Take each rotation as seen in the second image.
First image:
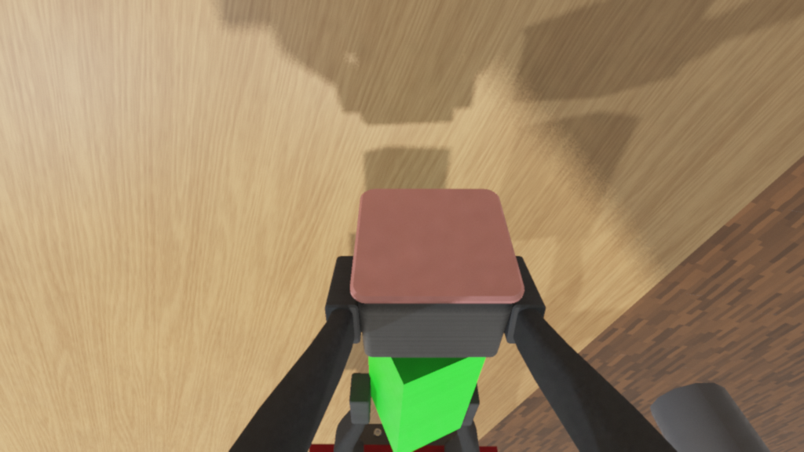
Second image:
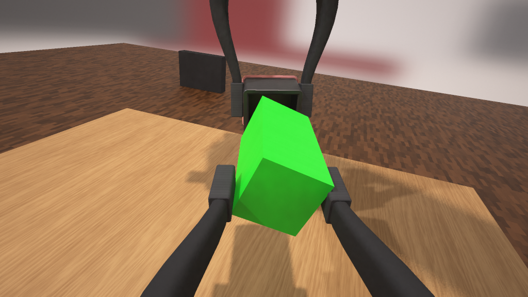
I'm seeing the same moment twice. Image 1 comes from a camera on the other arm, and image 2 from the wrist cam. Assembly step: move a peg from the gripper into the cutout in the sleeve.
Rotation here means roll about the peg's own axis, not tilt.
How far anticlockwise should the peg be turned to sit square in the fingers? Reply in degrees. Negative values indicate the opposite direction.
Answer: 24
